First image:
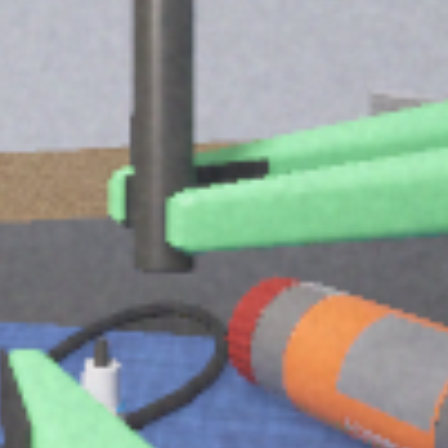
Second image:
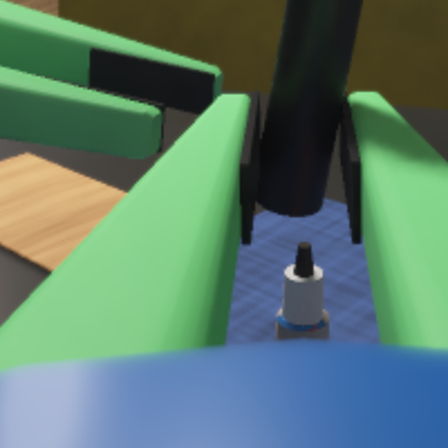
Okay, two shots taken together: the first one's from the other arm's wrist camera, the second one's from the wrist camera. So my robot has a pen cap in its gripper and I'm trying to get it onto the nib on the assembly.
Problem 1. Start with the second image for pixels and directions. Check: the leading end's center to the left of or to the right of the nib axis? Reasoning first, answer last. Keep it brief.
Leading end at x=287, y=199, nib at x=304, y=244
Gap along the axis ≈ 12.6 mm
Pushed straight on, it lands at x=285, y=276
Its miss has a component of 18.4 px to the left
Scale that way ≈ 6.19 px/mm
Offset = 18.4 / 6.19 = 3.0 mm
Answer: left

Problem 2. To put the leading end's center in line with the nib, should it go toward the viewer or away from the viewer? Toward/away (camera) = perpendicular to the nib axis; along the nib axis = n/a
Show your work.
The second image: leading end at x=287, y=199, nib at x=304, y=244
The first image: leading end at x=163, y=270, nib at x=102, y=339
Let g be the gap along the axis, d the offset away from the second image's camera, and s the offset to the right in the second image
s ≈ -3.0 mm
In the second image it looks 6.6 mm out along the axis: 0.9 g + 0.43 d = 6.6
In the first image it looks 11.0 mm across the axis (right is positive): -0.87 d - 0.5 s = 11.0
Solving: g = 12.6 mm, d = -10.9 mm
Answer: away

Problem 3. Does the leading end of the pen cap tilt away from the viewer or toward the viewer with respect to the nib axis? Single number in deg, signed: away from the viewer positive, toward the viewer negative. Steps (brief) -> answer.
If it were straight, the pen cap would be seen about 67° from end-on
It's seen about 62° from end-on
Its rear end leans 67 - 62 = 5° toward the viewer, so its leading end points away from the viewer
Answer: 5

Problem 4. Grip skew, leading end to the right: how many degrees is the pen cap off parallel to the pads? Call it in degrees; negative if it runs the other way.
-11

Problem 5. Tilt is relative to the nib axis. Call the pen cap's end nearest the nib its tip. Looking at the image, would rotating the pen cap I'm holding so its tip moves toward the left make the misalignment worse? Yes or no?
Yes

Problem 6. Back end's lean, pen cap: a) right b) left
a
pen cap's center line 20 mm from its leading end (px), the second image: x=310, y=77
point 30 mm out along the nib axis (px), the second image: x=308, y=70
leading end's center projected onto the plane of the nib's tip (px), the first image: x=162, y=335
